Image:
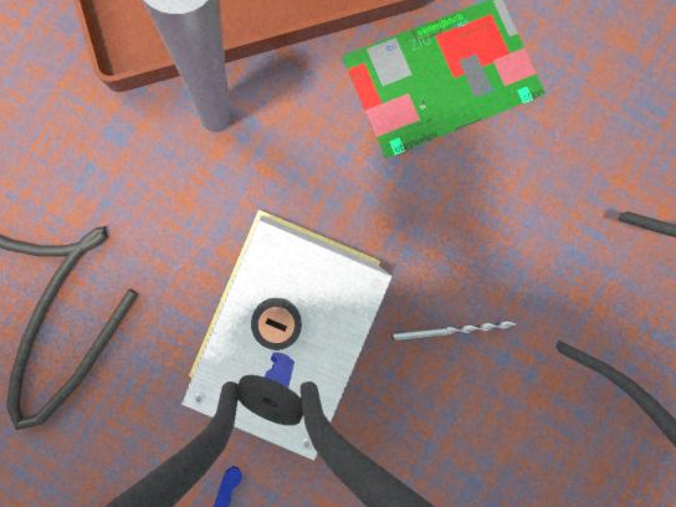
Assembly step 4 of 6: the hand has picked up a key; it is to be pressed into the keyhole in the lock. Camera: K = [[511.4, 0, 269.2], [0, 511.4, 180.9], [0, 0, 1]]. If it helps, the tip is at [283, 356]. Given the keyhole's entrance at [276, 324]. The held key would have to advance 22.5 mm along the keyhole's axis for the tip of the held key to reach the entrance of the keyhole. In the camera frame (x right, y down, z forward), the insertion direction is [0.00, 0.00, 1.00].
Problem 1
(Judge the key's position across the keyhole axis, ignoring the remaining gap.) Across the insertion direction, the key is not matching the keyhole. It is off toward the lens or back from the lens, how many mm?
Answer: Back from the lens, 4.5 mm.

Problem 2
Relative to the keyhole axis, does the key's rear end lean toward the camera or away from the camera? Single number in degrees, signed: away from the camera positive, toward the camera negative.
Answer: -3
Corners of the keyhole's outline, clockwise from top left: [267, 317], [287, 326], [285, 332], [264, 323]
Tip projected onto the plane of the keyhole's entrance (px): [282, 336]
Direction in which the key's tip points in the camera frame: [0.12, 0.04, 0.99]
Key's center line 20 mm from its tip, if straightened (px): [285, 379]

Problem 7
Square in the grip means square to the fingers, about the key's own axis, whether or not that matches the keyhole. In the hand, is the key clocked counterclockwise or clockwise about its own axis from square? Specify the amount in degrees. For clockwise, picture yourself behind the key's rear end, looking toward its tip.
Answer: 22 deg clockwise

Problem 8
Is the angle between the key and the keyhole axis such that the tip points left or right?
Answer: Right

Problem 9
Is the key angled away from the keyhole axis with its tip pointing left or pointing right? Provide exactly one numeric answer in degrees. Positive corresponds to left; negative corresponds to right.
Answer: -7
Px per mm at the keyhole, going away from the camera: 2.6
